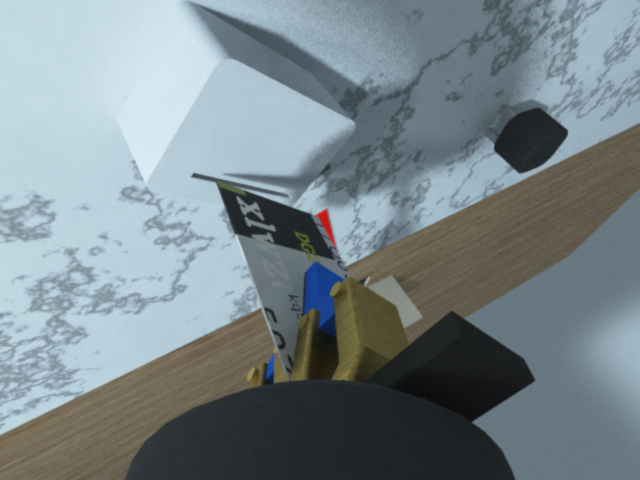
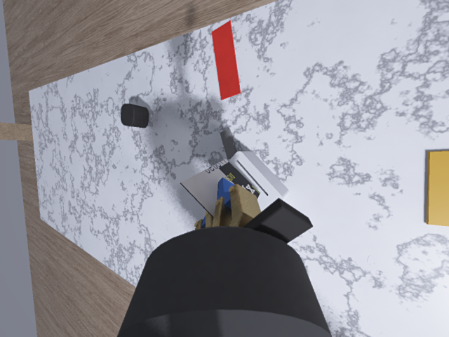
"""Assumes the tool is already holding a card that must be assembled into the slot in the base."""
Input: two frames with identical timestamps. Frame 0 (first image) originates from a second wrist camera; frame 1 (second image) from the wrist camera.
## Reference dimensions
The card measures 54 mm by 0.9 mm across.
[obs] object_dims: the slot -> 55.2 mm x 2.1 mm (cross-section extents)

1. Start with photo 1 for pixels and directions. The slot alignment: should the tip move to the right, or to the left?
left

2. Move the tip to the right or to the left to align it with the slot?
left

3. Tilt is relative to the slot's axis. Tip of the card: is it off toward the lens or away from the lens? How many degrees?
Away from the lens, 10°

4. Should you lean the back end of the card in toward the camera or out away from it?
away

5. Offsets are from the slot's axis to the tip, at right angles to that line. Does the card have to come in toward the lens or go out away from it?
in

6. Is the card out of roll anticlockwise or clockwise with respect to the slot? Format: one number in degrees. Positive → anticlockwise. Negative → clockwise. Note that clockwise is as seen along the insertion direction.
0

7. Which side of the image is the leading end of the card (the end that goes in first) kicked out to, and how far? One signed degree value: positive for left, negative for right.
-6°

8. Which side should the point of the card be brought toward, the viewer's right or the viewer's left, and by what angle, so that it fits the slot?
The viewer's left, 6°
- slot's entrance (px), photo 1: (247, 187)
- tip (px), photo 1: (271, 200)
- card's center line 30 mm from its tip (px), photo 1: (295, 251)
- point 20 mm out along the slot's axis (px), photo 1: (268, 220)
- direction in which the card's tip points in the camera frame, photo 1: [-0.37, -0.70, 0.61]
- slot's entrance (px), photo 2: (251, 176)
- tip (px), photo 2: (242, 175)
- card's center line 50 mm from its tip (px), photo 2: (226, 192)
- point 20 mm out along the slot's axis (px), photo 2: (244, 179)
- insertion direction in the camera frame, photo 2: [0.50, -0.09, 0.86]
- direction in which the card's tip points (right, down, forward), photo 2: [0.37, -0.24, 0.90]
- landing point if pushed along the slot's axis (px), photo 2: (246, 174)
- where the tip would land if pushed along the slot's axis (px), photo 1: (261, 184)
